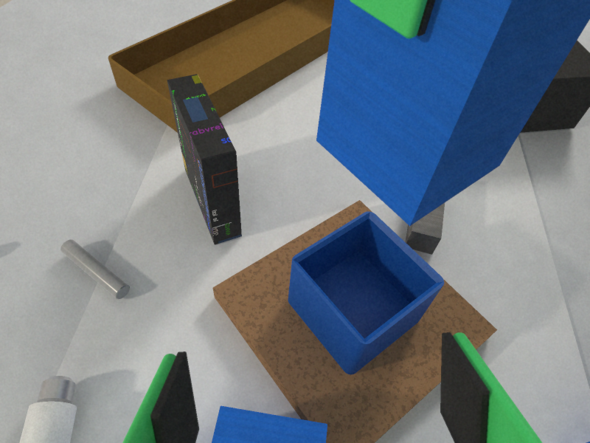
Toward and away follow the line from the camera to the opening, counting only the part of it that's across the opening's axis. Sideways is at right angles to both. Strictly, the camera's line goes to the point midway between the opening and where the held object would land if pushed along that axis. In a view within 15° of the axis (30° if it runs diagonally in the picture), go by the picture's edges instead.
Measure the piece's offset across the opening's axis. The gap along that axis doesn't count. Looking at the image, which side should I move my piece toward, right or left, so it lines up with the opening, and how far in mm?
Right, 1.5 mm

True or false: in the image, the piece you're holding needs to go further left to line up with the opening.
False
